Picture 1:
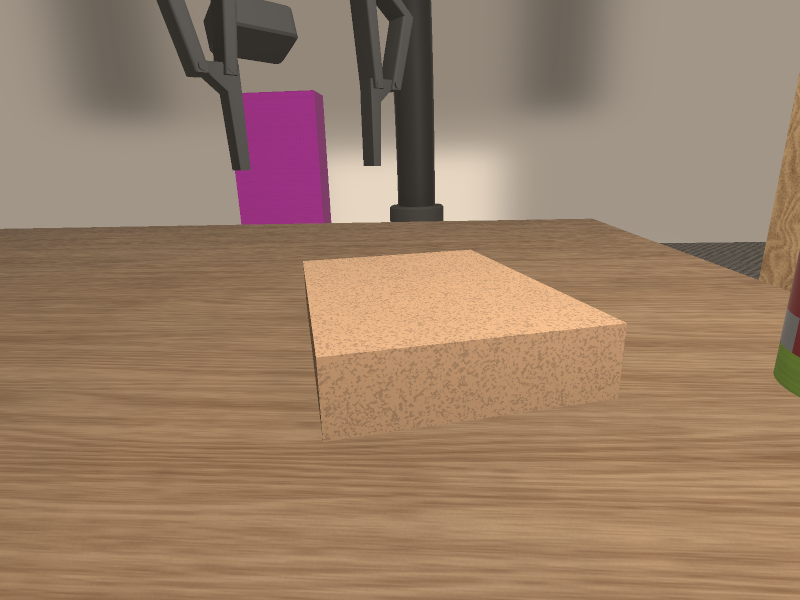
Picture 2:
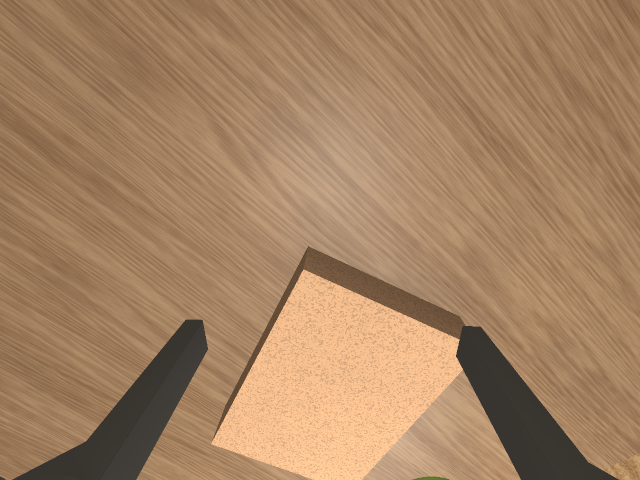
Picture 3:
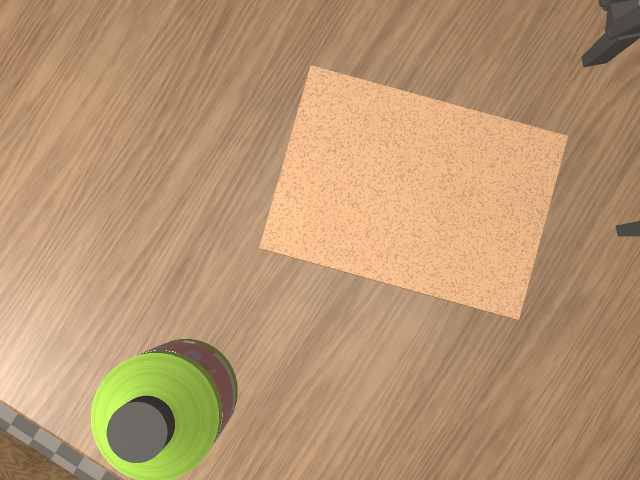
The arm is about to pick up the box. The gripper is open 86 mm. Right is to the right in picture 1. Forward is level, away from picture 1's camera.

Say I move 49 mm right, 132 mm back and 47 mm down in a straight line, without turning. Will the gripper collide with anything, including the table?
No.
